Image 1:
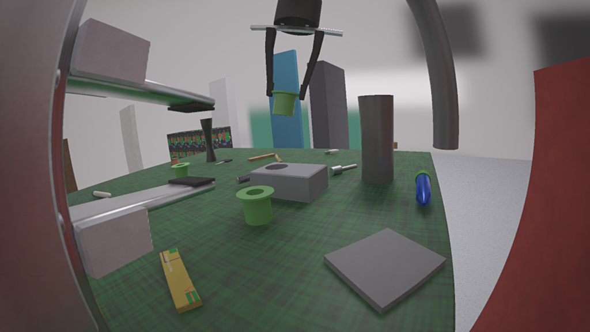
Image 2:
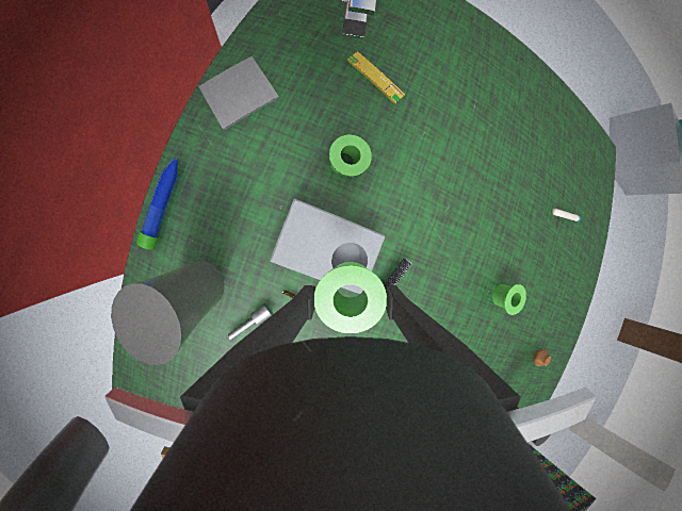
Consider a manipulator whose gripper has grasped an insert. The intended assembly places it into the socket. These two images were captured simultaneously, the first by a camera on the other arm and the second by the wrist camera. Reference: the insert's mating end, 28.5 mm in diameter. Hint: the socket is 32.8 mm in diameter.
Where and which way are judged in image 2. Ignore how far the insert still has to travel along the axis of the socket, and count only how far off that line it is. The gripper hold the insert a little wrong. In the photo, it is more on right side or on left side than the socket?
Left side
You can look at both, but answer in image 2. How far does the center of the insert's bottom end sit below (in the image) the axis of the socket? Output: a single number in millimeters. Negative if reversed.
5.2
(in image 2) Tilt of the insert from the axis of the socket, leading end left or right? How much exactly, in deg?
Right, 12°
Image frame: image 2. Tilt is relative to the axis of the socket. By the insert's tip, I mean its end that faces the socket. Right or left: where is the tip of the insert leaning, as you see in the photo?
right
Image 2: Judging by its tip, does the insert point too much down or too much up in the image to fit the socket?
up
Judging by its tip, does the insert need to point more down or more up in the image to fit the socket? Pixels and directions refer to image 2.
down
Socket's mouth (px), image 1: (276, 166)
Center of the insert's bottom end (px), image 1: (282, 115)
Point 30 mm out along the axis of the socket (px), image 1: (274, 145)
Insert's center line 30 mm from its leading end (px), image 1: (285, 93)
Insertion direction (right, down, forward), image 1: [0.08, 0.97, 0.24]
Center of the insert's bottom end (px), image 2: (350, 283)
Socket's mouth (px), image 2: (349, 261)
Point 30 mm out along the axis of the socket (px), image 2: (357, 265)
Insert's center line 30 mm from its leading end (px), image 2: (350, 300)
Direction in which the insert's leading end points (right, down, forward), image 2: [0.00, -0.16, 0.99]
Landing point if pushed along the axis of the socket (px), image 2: (333, 267)
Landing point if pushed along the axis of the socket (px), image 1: (287, 165)
